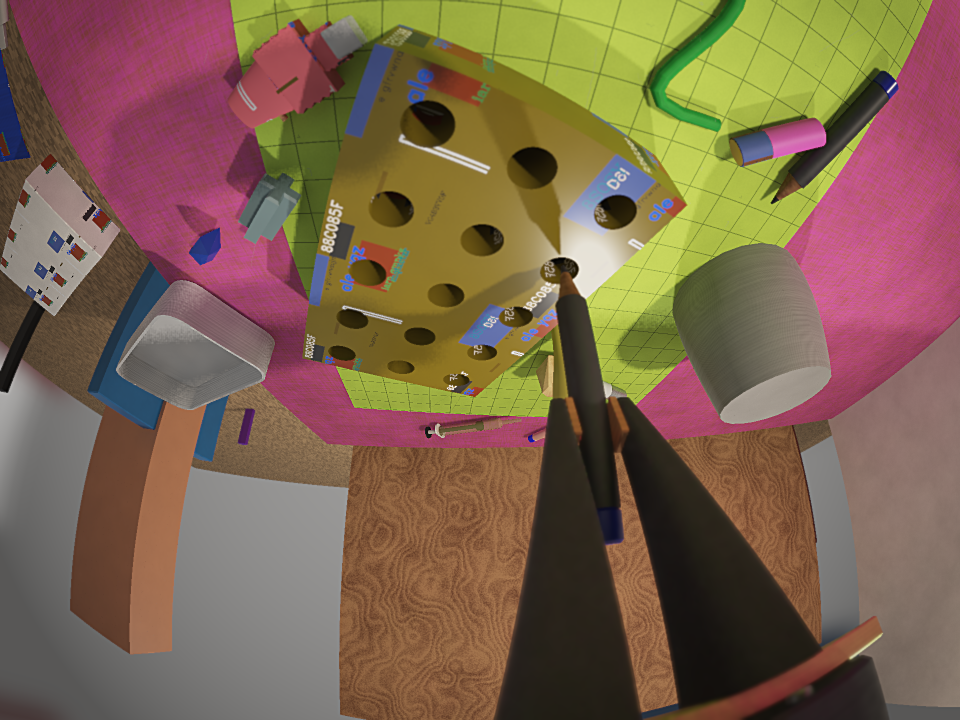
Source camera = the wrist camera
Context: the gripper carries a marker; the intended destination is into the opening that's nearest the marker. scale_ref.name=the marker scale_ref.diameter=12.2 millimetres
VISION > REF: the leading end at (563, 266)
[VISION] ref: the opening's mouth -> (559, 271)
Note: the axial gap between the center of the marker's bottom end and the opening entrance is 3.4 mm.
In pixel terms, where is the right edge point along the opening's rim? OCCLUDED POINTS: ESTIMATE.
(579, 267)
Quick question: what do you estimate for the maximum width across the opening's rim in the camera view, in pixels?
39 px
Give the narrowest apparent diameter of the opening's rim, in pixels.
27 px
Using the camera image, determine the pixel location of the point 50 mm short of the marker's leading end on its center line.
(583, 374)
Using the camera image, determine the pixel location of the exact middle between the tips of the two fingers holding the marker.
(587, 407)
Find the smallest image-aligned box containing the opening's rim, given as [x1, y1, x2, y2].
[540, 257, 579, 284]
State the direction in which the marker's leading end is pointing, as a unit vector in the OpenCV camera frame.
[-0.01, -0.86, 0.51]
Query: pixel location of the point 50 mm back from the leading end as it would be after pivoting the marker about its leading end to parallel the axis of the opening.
(581, 374)
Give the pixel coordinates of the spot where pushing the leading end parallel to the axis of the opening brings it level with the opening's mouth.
(562, 260)
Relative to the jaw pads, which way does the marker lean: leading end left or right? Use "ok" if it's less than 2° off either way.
ok
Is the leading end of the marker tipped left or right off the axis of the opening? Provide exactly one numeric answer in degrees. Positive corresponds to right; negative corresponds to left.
-1
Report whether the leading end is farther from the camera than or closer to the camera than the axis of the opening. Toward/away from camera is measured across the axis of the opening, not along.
closer
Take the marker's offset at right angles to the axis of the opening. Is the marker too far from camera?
No
